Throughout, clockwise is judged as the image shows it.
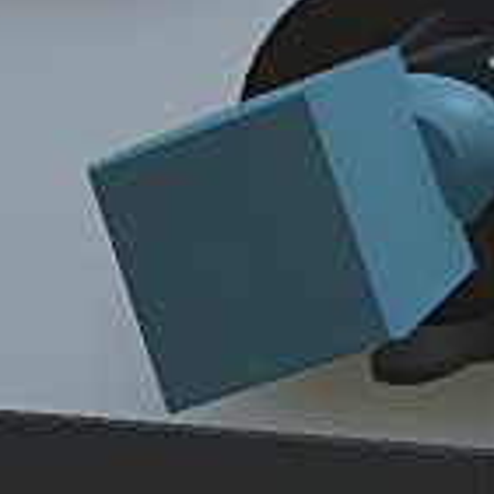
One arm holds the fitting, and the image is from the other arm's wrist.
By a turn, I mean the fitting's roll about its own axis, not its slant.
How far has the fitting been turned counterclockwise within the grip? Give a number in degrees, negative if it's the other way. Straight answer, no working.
14.7

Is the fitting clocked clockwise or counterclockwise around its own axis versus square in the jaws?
counterclockwise
